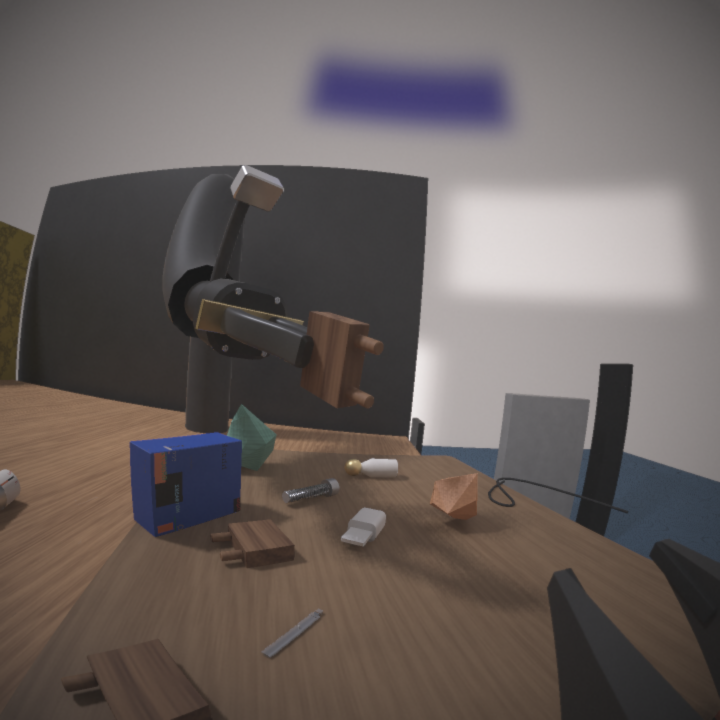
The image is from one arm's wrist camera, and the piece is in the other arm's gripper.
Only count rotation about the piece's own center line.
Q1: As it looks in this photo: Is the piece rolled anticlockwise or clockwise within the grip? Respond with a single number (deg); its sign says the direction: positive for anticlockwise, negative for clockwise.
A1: +9

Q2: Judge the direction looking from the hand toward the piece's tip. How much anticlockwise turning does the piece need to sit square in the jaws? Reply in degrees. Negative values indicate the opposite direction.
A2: +9
